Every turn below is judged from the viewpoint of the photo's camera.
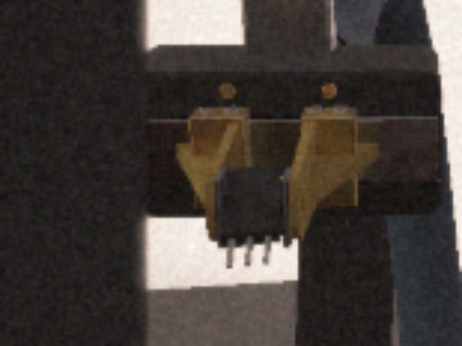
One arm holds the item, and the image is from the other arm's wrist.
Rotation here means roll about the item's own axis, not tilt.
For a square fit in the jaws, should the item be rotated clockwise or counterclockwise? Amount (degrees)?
clockwise, 8 degrees
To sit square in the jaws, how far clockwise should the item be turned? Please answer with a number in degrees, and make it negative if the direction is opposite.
8
